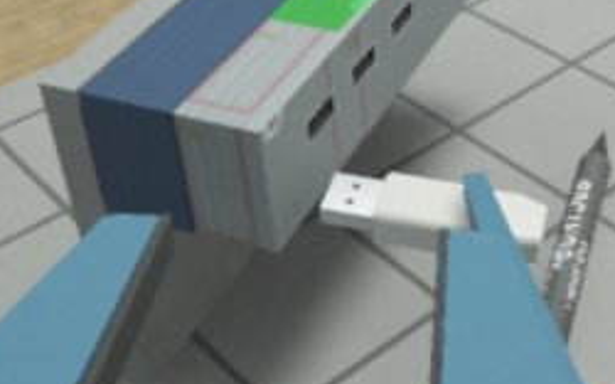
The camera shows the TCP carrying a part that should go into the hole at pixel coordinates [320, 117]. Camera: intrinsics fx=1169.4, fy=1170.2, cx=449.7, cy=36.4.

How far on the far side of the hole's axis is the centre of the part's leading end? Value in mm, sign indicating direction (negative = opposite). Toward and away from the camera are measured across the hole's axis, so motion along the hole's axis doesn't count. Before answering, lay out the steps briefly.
Tip at x=328, y=197, hole at x=320, y=117
Gap along the axis ≈ 6.5 mm
Pushed straight in, it lands at x=302, y=191
Its miss has a component of 1.1 px towards the camera
Scale that way ≈ 1.9 px/mm
Offset = 1.1 / 1.9 = 0.6 mm
Answer: -0.6

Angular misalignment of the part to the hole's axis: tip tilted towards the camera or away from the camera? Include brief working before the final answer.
If it were straight, the part would be seen about 66° from end-on
It's seen about 77° from end-on
Its rear end leans 77 - 66 = 11° away from the camera, so its tip points towards the camera
Answer: towards

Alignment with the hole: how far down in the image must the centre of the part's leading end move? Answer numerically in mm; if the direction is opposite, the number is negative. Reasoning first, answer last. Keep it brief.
Tip at x=328, y=197, hole at x=320, y=117
Gap along the axis ≈ 6.5 mm
Pushed straight in, it lands at x=302, y=191
Its miss has a component of 75.8 px down in the image
Scale that way ≈ 4.51 px/mm
Offset = 75.8 / 4.51 = 16.8 mm
Answer: -16.8

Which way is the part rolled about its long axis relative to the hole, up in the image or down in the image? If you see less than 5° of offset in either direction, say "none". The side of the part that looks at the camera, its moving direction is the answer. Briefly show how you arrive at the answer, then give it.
Across its tip, its midline runs from x=327, y=189 to x=328, y=205
Matched to the hole, that would run from x=327, y=189 to x=328, y=205
So it's rolled about 0°
Answer: none
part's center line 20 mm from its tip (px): x=416, y=212
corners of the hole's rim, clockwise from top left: x=332, y=93, x=334, y=111, x=308, y=142, x=306, y=124
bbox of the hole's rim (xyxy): [306, 93, 334, 142]
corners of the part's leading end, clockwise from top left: x=335, y=172, x=336, y=187, x=320, y=222, x=319, y=207
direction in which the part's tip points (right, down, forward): [-0.98, -0.15, 0.15]
